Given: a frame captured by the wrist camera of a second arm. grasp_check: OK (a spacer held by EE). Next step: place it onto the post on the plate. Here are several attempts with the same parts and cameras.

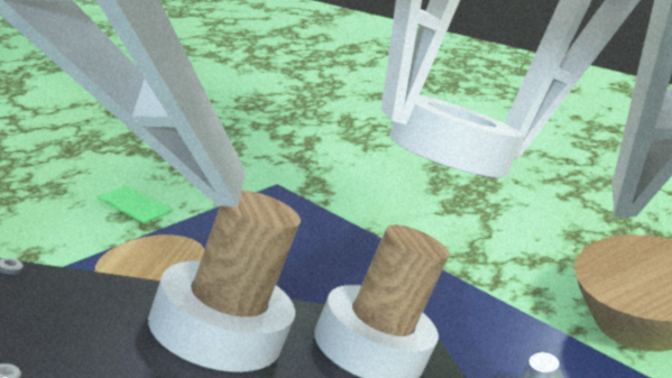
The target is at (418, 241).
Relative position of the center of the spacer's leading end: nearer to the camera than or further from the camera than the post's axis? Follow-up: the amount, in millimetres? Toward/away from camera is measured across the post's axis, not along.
further, 3.1 mm
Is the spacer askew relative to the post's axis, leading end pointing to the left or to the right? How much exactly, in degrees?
right, 6 degrees
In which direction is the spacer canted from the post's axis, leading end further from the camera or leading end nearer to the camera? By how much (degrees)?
nearer, 3 degrees
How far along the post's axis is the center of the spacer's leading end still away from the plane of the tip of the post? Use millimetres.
28.5 mm

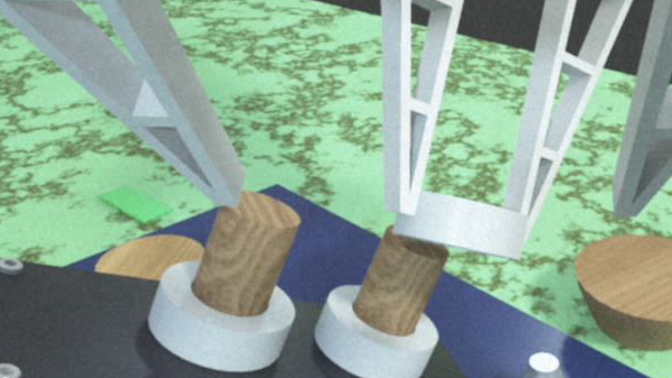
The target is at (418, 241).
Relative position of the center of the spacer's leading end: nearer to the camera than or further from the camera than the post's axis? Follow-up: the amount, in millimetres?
nearer, 13.6 mm
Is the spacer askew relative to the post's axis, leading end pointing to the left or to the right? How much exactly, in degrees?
right, 12 degrees
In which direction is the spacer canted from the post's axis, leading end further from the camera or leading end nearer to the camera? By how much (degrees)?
nearer, 20 degrees
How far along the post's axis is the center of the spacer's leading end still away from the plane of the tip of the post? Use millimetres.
8.0 mm

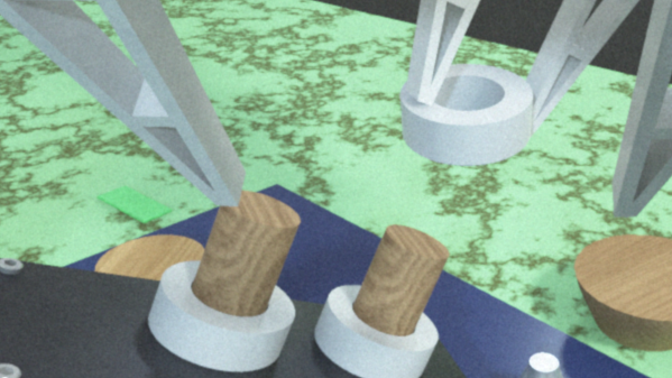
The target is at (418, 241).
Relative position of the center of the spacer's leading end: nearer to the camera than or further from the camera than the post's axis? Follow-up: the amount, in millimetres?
nearer, 0.2 mm
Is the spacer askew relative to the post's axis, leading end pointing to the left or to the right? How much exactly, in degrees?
right, 21 degrees
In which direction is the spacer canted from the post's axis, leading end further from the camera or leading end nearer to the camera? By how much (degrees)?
further, 22 degrees
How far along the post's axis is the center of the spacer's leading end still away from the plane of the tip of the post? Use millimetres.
37.7 mm

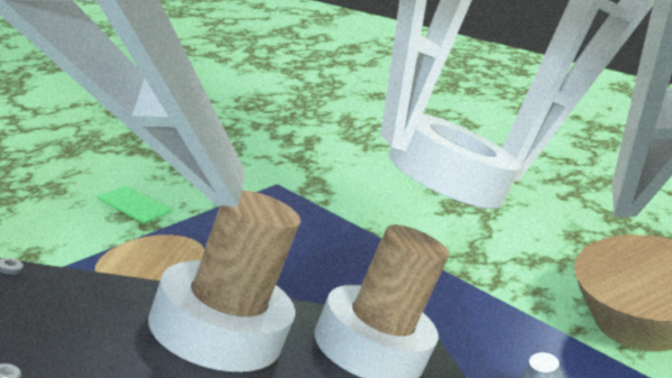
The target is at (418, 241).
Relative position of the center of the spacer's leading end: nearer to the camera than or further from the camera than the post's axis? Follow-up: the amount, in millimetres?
0.0 mm
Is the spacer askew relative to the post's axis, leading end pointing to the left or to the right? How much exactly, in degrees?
0 degrees
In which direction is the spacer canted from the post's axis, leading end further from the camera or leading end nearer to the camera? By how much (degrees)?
0 degrees
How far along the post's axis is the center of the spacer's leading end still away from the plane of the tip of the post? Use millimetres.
22.1 mm

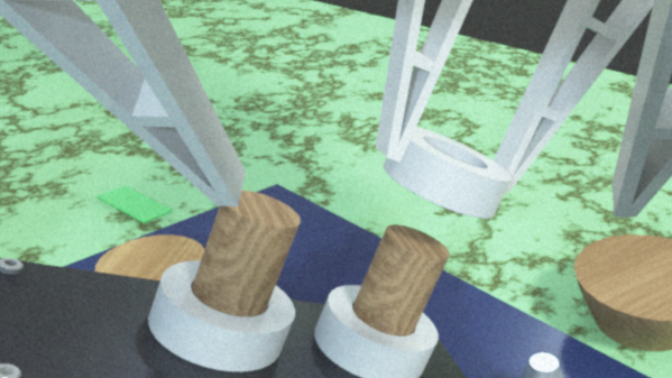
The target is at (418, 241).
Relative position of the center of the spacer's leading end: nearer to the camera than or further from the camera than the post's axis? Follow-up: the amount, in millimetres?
further, 5.6 mm
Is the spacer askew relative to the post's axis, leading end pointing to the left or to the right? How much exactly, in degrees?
0 degrees
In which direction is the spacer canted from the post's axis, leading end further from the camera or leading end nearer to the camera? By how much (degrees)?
nearer, 2 degrees
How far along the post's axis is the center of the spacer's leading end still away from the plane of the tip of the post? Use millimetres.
16.5 mm

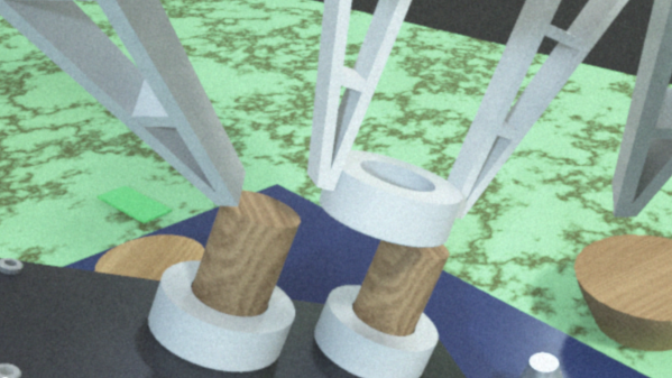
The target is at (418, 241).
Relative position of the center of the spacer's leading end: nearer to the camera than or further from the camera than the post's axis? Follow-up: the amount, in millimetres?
nearer, 19.0 mm
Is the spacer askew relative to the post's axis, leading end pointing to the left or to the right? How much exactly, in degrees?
right, 5 degrees
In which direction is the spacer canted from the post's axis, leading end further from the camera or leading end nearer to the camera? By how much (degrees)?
nearer, 1 degree
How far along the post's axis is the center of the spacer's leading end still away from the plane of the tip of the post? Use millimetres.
9.1 mm

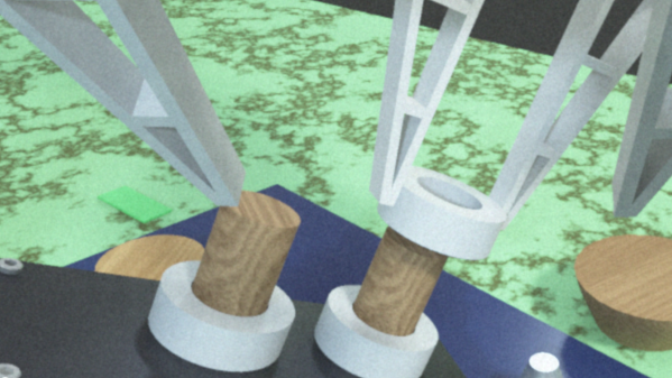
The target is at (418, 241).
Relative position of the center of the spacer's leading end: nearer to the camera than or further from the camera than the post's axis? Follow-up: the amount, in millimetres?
further, 1.0 mm
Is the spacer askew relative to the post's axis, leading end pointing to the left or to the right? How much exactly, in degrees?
right, 1 degree
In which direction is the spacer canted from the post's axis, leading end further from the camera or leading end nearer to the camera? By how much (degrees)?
0 degrees
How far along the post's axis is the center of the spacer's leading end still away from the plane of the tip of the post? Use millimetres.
5.4 mm

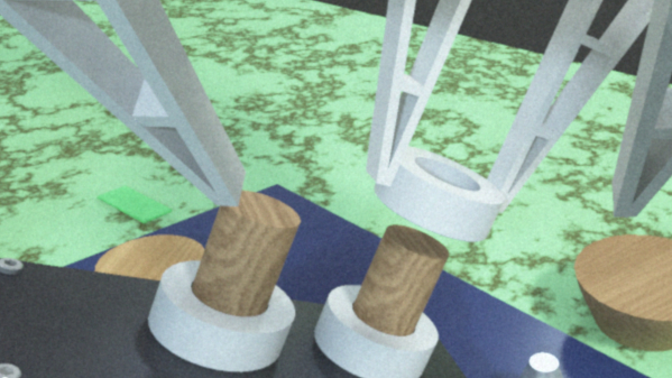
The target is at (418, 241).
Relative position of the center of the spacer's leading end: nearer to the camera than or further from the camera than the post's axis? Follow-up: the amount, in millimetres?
further, 0.3 mm
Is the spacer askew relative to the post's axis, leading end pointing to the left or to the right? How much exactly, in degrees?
0 degrees
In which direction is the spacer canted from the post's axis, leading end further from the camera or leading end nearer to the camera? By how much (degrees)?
0 degrees
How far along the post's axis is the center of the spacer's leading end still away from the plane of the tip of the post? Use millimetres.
10.7 mm
